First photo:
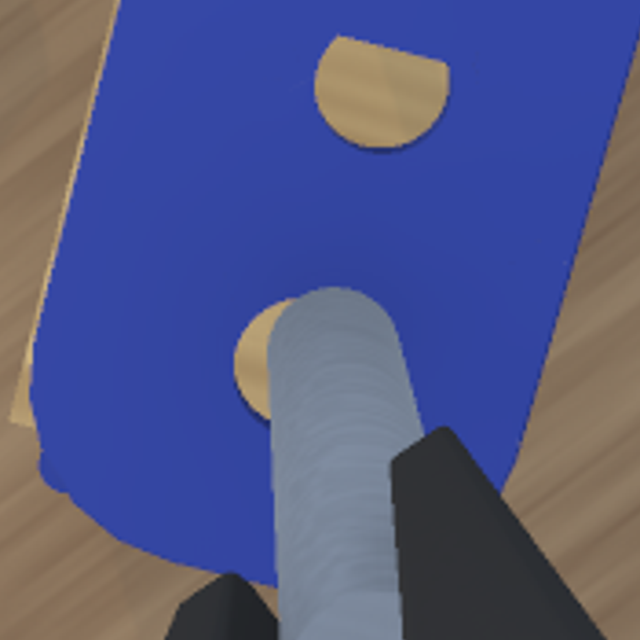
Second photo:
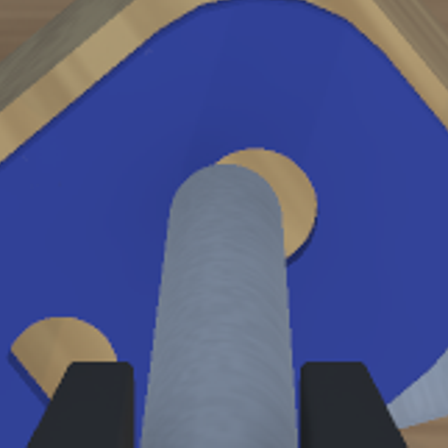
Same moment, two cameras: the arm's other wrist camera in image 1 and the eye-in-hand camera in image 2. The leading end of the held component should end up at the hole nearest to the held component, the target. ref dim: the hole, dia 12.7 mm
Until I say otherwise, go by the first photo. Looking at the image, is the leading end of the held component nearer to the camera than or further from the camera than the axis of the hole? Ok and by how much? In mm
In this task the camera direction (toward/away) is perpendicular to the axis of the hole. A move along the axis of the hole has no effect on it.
2 mm nearer
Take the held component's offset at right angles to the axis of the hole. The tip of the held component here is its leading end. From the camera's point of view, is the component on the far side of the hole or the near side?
The near side
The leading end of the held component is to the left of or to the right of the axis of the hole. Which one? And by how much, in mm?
3 mm right
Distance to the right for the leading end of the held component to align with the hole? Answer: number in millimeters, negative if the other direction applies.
-3
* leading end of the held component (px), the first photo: (333, 352)
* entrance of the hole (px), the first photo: (306, 368)
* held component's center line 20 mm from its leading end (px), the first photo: (346, 439)
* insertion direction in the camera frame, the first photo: [-0.01, -0.13, 0.99]
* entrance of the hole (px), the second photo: (255, 212)
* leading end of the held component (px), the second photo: (225, 220)
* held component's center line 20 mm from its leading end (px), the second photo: (223, 314)
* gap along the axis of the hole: 2 mm
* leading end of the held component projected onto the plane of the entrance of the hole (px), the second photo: (225, 214)
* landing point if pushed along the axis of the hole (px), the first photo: (332, 346)
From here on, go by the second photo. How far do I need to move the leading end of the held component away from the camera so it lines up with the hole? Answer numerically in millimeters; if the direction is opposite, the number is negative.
0
